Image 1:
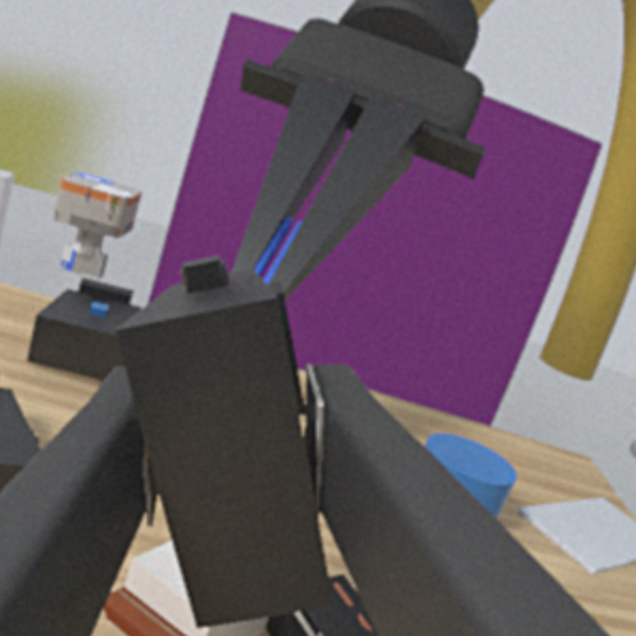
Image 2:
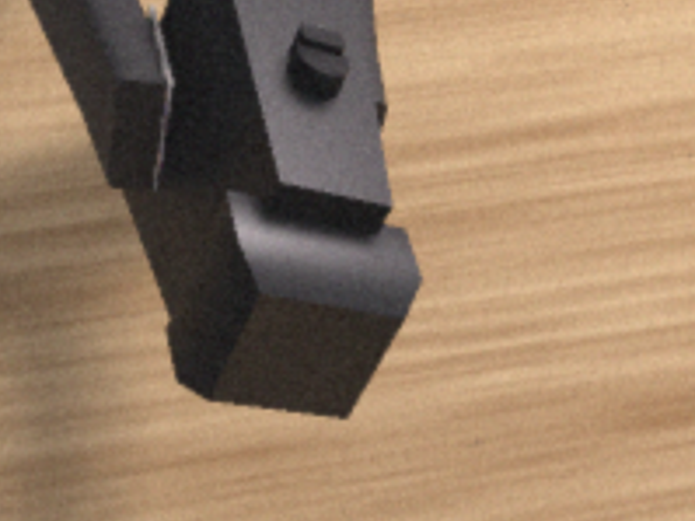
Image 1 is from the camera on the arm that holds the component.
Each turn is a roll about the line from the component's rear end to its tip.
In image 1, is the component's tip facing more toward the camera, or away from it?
Away
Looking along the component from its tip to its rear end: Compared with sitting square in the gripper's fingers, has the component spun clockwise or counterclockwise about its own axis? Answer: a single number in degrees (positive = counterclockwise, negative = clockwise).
-11
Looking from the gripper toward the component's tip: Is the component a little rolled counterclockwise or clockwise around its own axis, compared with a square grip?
Counterclockwise
